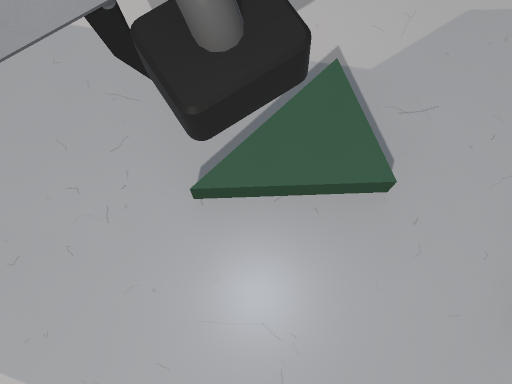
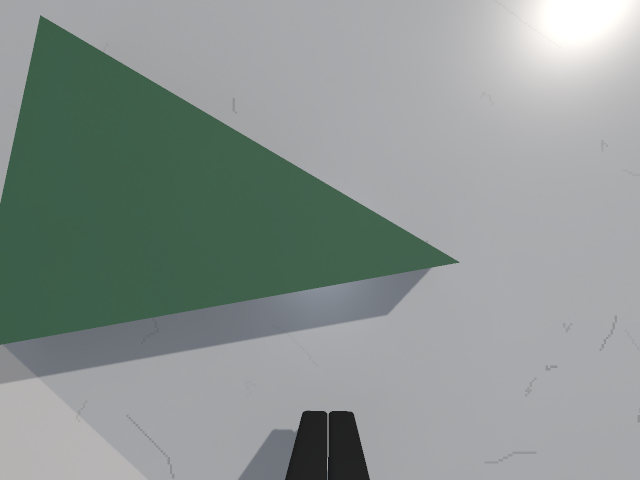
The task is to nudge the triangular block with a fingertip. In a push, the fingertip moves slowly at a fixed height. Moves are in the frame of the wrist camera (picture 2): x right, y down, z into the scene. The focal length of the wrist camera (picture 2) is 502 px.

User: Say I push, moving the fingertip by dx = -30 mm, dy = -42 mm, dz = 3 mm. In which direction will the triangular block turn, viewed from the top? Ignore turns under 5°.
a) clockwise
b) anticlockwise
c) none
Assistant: c

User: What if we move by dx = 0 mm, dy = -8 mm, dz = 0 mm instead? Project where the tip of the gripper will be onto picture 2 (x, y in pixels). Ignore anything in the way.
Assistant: (327, 406)
